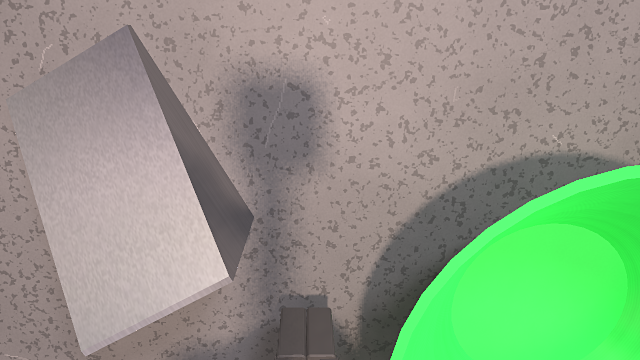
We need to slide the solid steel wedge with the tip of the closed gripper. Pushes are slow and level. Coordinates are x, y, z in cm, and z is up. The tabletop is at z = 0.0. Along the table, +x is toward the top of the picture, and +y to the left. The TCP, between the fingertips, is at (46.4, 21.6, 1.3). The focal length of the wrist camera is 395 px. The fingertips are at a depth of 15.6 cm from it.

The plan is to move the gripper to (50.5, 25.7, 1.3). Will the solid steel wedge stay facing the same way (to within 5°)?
Yes.

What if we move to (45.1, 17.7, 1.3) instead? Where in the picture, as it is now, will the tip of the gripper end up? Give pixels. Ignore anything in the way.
(403, 356)

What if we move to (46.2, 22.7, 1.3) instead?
(279, 336)

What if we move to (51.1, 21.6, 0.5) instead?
(304, 211)
